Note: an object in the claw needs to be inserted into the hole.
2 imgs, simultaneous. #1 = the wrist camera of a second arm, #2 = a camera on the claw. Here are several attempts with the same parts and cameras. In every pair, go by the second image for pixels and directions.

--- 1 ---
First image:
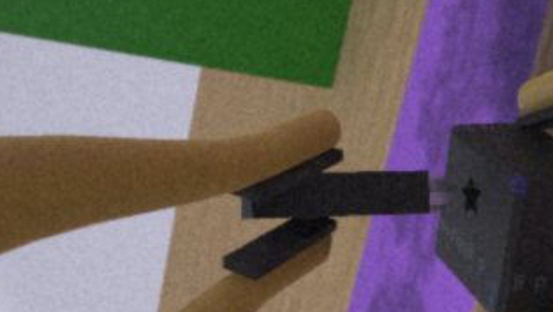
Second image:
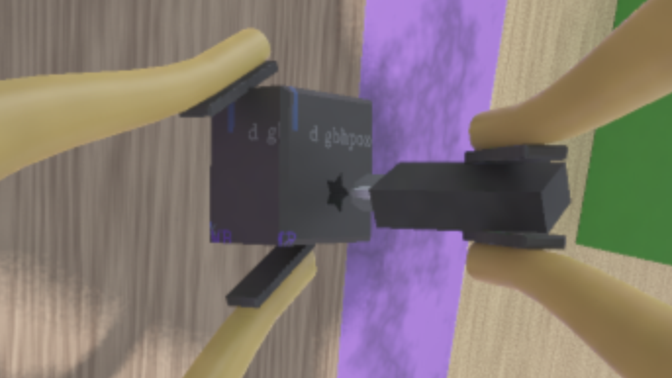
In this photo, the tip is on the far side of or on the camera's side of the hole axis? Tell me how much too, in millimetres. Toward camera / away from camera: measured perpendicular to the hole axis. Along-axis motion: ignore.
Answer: 1.8 mm to the far side
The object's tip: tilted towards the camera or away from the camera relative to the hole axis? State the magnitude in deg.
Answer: 4 degrees towards
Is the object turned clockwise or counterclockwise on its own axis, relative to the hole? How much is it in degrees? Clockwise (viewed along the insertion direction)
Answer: 25 degrees counterclockwise
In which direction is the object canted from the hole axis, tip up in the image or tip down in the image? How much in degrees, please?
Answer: 1 degree up
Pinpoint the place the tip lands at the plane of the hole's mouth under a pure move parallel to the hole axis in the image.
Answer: (343, 193)
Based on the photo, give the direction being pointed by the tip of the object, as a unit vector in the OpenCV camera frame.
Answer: [-0.82, -0.01, 0.57]

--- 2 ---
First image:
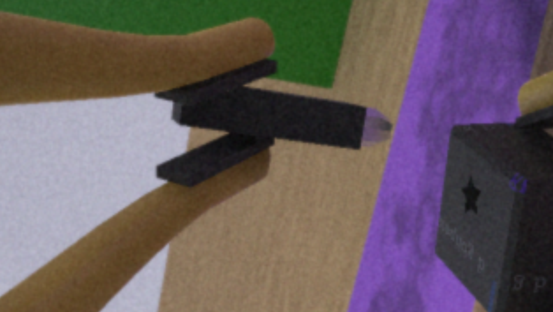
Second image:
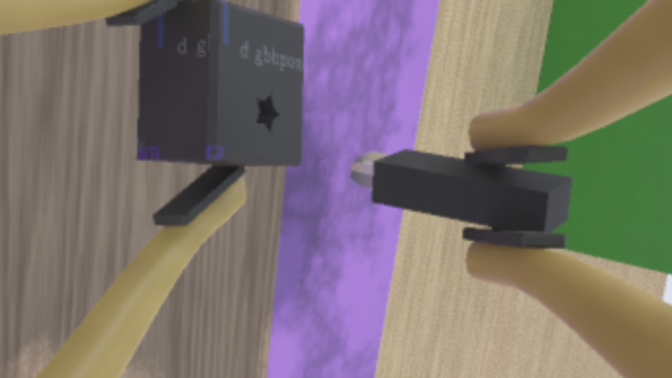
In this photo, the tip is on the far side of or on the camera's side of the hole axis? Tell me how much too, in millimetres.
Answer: 7.6 mm to the far side
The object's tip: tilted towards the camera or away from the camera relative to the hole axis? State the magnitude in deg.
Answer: 3 degrees towards
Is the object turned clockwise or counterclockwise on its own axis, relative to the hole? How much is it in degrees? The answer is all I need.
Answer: 13 degrees counterclockwise
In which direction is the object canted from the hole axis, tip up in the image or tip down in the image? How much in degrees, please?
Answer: 9 degrees up
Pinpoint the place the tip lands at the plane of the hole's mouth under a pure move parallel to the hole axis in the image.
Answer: (294, 168)
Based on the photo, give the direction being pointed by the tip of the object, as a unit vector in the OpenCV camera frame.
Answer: [-0.84, -0.18, 0.52]

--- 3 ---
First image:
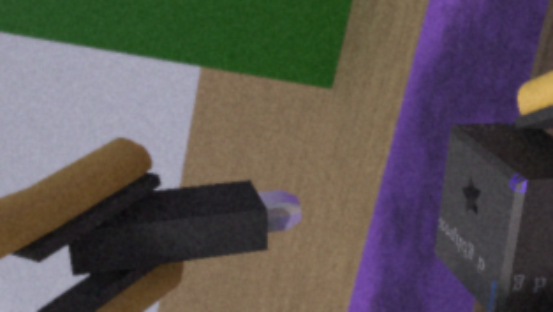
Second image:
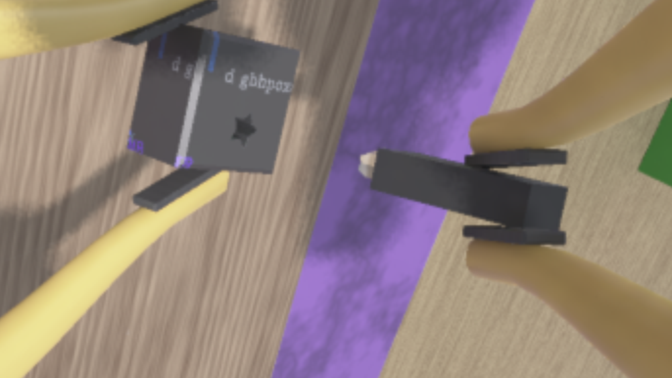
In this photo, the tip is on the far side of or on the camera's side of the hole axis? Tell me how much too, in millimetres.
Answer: 1.2 mm to the far side
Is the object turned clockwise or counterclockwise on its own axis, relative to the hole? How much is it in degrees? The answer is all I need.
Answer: 0 degrees
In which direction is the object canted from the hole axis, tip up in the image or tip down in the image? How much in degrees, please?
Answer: 3 degrees down
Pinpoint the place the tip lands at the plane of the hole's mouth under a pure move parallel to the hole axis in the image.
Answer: (250, 125)
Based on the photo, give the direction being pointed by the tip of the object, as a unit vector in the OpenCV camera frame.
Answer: [-0.71, -0.21, 0.67]

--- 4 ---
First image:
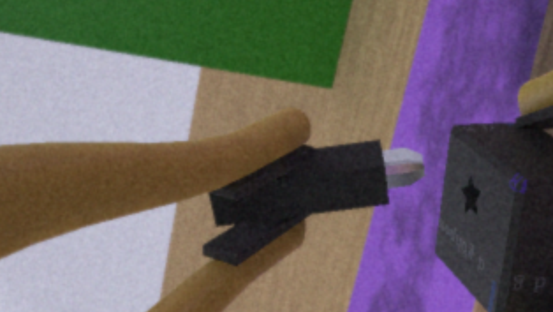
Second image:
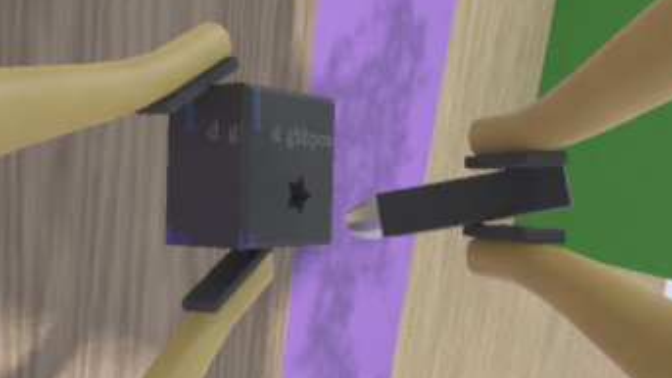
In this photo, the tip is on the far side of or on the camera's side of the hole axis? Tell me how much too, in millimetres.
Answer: 3.7 mm to the far side
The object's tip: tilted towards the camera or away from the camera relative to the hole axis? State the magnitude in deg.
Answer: 17 degrees towards
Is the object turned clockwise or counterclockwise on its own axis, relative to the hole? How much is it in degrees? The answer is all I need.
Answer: 0 degrees
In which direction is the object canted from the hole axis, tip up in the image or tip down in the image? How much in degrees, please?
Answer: 12 degrees down
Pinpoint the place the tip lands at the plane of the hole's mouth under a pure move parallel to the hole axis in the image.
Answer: (310, 221)
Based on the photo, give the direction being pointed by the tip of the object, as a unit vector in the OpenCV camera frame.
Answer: [-0.94, 0.18, 0.30]

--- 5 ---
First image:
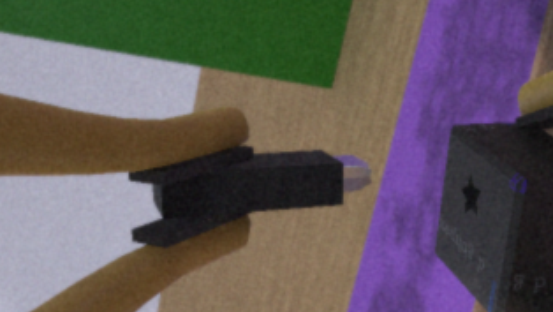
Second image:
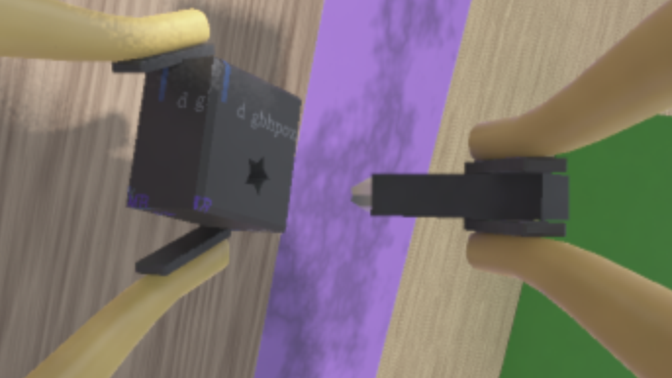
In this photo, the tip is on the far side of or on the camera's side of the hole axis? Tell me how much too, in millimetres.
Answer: 6.7 mm to the far side
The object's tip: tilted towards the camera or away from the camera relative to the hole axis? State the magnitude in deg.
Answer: 1 degree away
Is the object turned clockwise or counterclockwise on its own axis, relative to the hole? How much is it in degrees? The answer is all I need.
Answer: 10 degrees counterclockwise
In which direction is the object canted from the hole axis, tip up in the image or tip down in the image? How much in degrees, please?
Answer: 0 degrees
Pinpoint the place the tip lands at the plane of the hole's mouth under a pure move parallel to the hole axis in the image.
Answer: (280, 193)
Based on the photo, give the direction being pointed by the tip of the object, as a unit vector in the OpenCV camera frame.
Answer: [-0.81, -0.01, 0.58]
